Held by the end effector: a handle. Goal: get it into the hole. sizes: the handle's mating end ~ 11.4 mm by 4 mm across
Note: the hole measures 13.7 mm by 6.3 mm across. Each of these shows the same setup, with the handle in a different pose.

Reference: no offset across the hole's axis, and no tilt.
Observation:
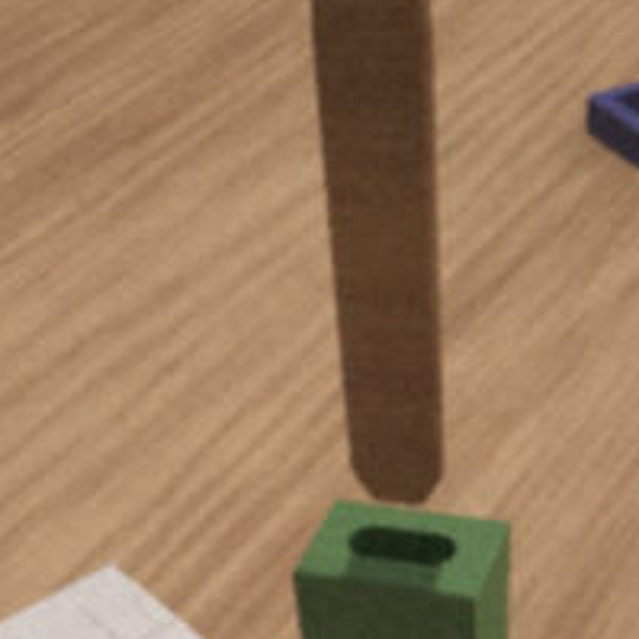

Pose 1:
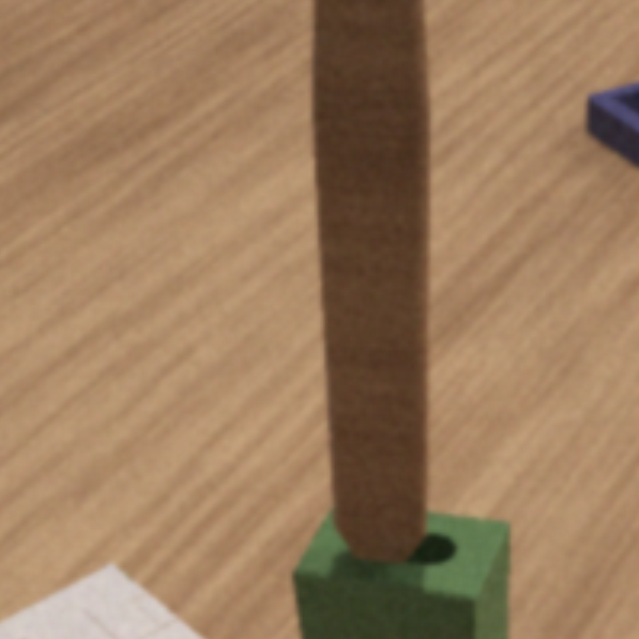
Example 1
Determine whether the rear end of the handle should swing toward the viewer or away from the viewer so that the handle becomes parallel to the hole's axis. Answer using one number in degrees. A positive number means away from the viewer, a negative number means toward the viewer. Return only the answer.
-2
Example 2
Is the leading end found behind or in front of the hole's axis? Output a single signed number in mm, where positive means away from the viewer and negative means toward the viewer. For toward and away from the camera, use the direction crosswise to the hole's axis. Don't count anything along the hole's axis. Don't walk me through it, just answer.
-2.0
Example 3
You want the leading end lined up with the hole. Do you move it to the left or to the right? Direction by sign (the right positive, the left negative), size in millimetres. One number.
+2.6
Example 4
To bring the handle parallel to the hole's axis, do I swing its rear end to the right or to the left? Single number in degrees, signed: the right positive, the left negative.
-2
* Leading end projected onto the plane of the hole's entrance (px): (380,557)

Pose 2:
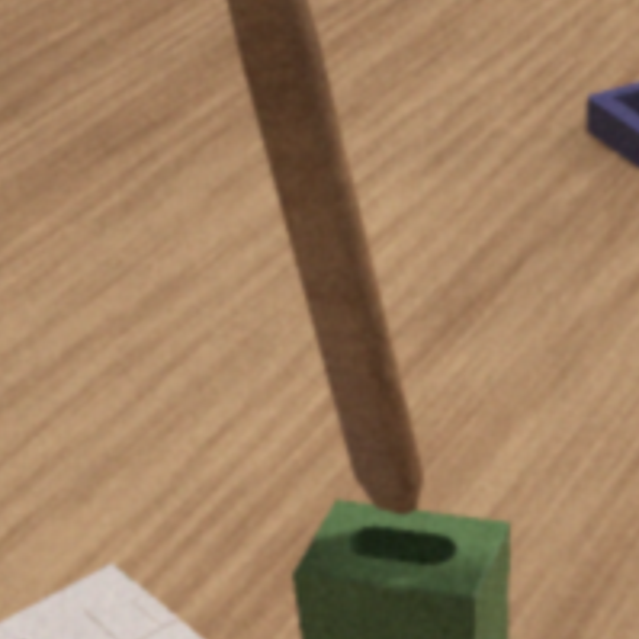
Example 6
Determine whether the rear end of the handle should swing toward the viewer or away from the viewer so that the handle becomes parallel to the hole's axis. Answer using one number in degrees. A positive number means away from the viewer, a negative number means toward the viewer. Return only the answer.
-13
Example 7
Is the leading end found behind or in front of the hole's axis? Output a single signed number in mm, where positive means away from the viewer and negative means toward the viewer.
+0.8
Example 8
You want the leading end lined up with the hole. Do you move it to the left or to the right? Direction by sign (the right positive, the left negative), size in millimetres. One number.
+0.4
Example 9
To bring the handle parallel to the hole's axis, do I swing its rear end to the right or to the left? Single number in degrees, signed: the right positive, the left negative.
+10
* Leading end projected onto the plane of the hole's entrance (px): (398,541)

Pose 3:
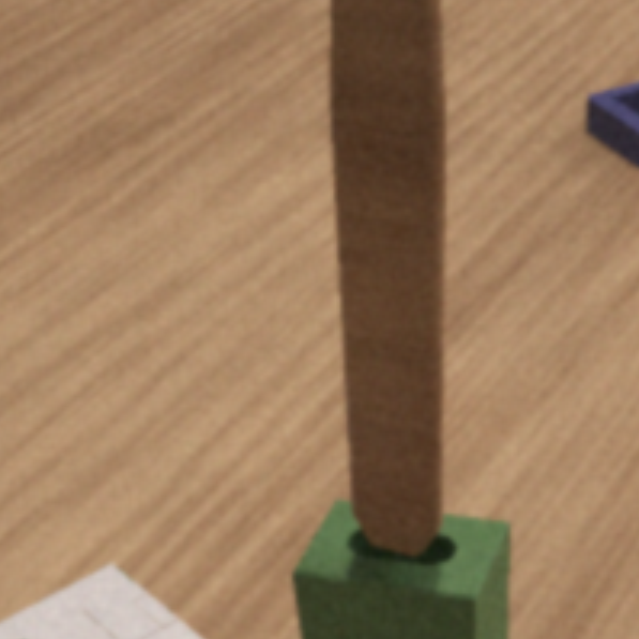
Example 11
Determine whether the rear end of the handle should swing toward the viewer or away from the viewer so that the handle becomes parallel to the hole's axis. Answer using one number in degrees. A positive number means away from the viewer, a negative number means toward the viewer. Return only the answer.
+1
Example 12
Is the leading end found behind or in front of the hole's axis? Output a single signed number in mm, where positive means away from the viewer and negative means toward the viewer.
-2.0
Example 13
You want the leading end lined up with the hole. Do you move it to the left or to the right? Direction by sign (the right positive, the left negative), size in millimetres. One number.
+0.5
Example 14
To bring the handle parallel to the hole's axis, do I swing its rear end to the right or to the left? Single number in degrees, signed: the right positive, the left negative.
-2
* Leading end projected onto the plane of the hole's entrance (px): (397,555)

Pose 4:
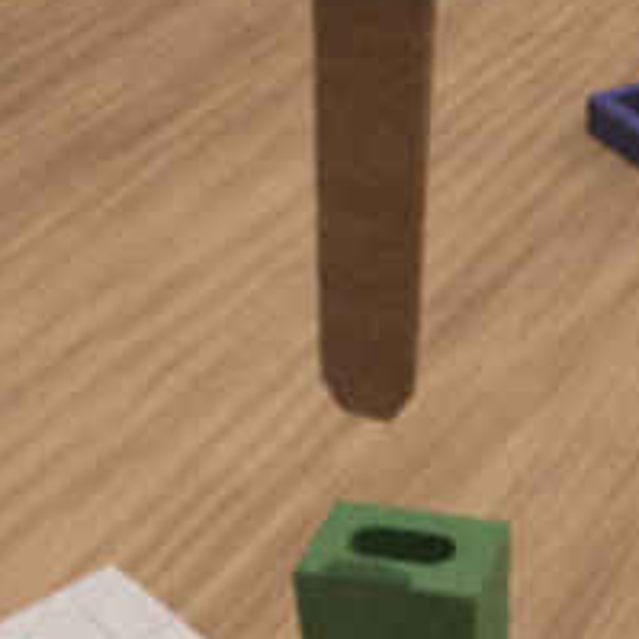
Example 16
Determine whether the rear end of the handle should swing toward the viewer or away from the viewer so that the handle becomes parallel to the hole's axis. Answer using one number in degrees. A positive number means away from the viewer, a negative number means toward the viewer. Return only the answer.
+6
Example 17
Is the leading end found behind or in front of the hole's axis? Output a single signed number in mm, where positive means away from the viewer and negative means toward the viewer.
+1.5
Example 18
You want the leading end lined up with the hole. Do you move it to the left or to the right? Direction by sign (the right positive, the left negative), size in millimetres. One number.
+3.0
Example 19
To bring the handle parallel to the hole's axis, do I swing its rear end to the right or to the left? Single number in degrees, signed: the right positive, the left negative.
-4
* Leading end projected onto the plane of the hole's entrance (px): (376,539)

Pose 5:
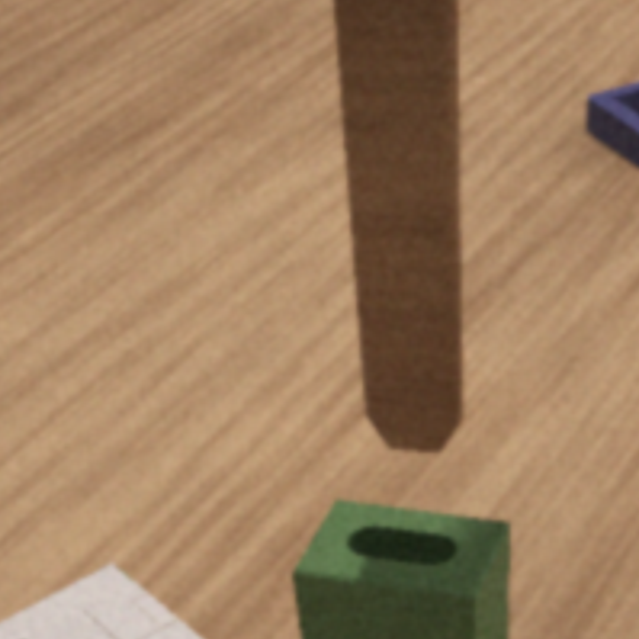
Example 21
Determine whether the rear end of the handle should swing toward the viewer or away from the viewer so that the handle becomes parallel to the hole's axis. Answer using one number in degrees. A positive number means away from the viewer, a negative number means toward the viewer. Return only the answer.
0
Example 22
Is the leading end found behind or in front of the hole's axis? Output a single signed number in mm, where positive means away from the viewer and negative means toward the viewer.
+0.8
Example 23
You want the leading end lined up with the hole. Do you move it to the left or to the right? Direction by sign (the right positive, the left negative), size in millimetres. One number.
-2.2
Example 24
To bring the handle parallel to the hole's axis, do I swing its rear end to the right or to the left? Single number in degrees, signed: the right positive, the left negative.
0
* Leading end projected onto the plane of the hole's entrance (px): (419,539)

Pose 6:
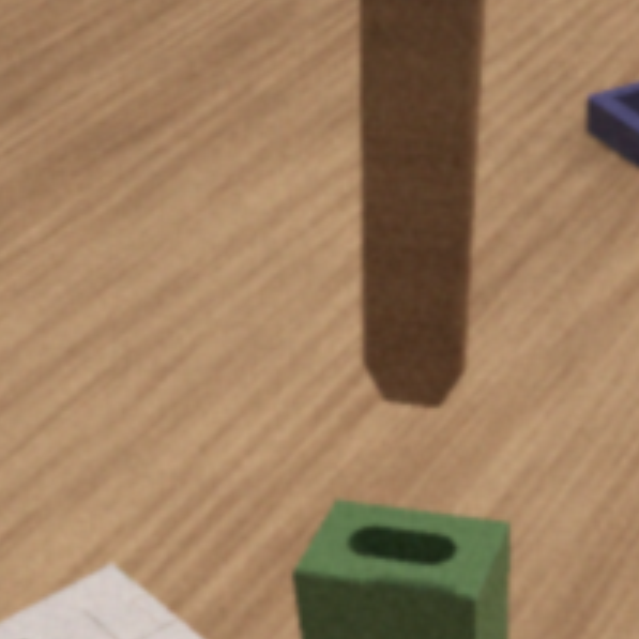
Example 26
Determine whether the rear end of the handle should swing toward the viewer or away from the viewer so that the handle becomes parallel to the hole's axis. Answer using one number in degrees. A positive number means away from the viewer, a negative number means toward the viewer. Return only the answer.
-2
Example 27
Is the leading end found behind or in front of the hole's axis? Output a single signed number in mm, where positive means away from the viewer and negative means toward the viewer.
-1.7
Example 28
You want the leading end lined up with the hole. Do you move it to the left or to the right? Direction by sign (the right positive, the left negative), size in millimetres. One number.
-2.2
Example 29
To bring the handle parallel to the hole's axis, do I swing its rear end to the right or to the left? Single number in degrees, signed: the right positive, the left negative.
-4
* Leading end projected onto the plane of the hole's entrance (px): (419,552)
